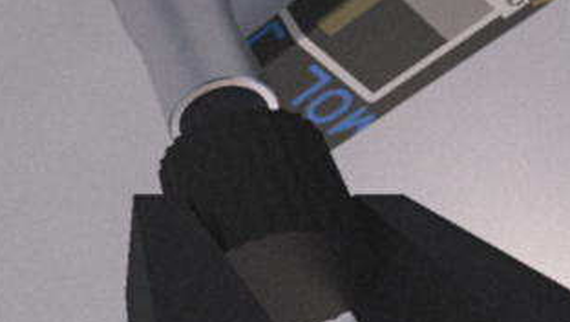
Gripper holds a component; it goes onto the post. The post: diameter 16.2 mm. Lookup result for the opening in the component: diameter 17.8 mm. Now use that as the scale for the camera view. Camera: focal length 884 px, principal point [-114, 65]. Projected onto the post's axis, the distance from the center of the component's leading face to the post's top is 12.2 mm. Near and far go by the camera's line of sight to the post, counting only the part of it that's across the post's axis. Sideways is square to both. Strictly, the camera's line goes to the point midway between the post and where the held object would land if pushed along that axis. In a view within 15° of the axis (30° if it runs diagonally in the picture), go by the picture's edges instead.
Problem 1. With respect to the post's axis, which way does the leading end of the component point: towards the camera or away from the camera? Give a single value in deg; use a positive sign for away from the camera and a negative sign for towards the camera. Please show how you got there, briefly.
If it were straight, the component would be seen about 46° from end-on
It's seen about 52° from end-on
Its tail end leans 52 - 46 = 6° away from the camera, so its leading end points towards the camera
Final answer: -6

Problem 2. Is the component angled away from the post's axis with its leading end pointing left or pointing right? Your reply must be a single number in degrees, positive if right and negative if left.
3

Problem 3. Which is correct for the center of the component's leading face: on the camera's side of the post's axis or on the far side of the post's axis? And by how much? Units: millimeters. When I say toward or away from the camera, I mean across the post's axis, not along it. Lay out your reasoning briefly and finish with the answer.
Leading end at [240, 162], post at [224, 120]
Gap along the axis ≈ 12.2 mm
Pushed straight on, it lands at [215, 107]
Its miss has a component of 15.3 px towards the camera
Scale that way ≈ 5.04 px/mm
Offset = 15.3 / 5.04 = 3.0 mm
Final answer: camera's side, 3.0 mm

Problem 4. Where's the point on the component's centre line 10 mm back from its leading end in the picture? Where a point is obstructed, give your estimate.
[261, 221]

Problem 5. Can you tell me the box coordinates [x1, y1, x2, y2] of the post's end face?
[169, 77, 279, 160]

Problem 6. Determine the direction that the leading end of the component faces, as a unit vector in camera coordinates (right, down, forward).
[0.02, -0.68, 0.74]

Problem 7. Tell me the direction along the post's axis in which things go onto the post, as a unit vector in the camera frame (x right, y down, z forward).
[0.03, -0.59, 0.81]

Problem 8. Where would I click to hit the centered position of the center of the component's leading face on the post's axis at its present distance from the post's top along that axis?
[248, 176]

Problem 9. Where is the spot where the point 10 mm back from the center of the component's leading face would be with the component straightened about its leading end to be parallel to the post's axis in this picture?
[263, 215]

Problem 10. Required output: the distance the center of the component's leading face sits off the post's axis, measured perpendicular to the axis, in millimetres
3.1 mm
